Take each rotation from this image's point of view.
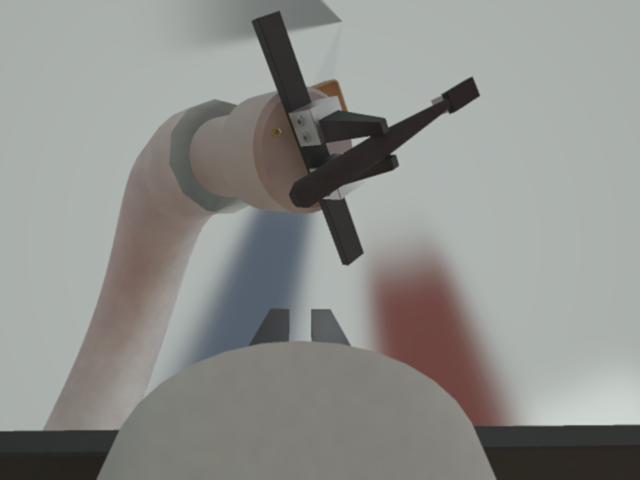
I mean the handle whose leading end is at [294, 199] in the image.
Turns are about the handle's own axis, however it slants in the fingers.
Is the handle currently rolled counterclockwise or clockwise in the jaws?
Counterclockwise
